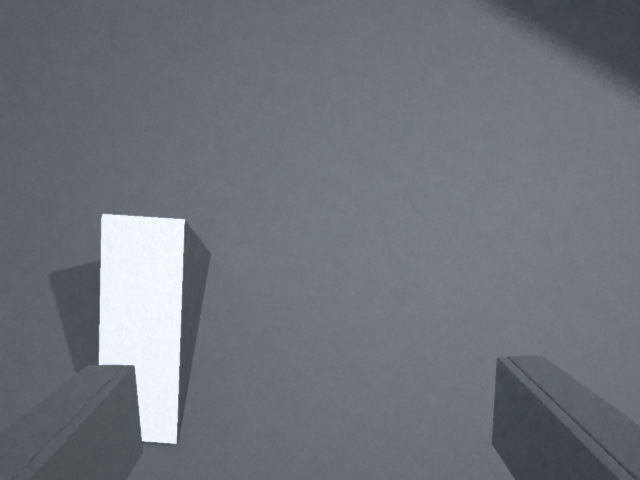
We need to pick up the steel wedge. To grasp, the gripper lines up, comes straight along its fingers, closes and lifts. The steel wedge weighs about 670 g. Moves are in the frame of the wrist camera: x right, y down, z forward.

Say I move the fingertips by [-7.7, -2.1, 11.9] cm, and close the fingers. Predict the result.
It's held firmly, and lifts cleanly.
